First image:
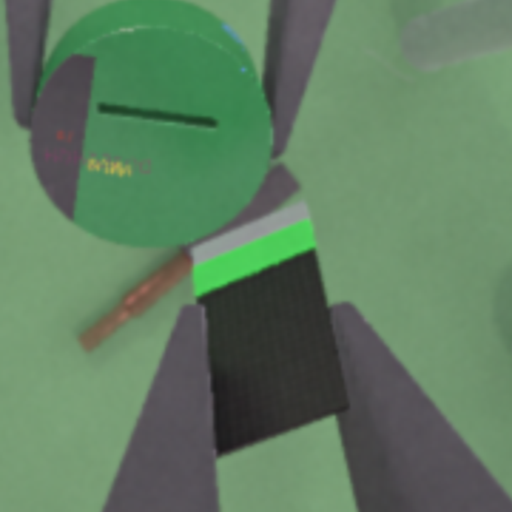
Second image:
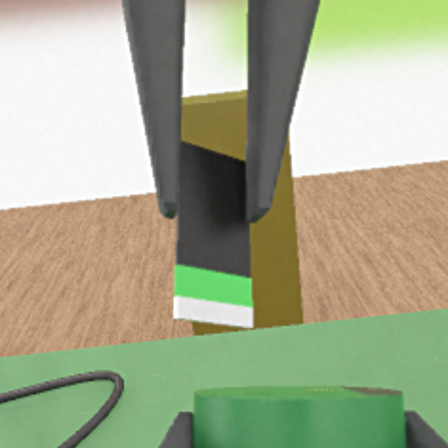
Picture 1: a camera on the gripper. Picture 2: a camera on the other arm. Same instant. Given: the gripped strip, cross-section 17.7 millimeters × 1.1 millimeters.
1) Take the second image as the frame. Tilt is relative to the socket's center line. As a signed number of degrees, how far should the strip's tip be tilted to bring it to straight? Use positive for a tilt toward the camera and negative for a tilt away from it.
-8°

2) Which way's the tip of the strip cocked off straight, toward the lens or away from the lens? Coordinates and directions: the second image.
Toward

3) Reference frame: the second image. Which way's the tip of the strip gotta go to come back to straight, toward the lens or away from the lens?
Away

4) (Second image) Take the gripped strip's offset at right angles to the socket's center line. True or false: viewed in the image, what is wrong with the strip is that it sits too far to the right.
False

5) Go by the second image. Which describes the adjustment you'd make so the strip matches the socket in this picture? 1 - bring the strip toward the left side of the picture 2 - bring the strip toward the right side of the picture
2

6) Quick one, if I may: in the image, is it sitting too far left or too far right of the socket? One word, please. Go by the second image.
left

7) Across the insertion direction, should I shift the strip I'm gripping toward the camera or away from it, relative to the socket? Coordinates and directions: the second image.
I should shift it toward the camera.

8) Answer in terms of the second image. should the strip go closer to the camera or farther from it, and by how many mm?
closer to the camera, 9.3 mm
